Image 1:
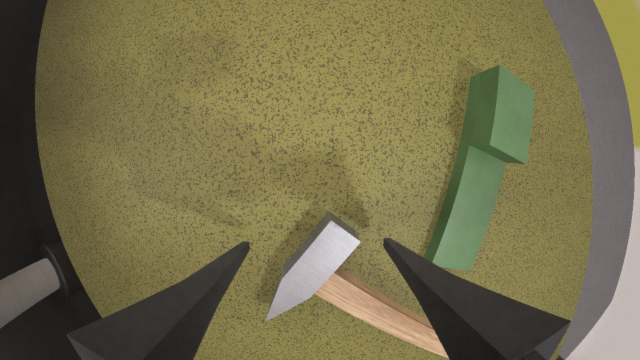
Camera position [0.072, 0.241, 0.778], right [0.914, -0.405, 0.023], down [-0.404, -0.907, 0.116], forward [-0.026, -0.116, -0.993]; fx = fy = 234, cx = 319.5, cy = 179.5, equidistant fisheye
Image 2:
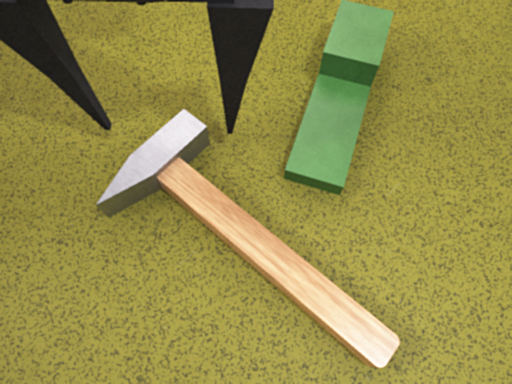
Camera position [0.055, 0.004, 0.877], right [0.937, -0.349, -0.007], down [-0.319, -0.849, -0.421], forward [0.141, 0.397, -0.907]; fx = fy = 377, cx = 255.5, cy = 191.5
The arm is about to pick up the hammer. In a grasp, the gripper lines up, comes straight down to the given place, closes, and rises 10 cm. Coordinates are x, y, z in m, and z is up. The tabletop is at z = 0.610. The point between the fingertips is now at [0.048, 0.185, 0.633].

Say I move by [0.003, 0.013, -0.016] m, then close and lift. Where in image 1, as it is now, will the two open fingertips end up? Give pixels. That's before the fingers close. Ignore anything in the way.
[250, 220] and [375, 217]

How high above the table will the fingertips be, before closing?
0.007 m

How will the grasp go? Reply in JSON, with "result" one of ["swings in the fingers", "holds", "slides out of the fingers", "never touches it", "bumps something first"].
{"result": "slides out of the fingers"}
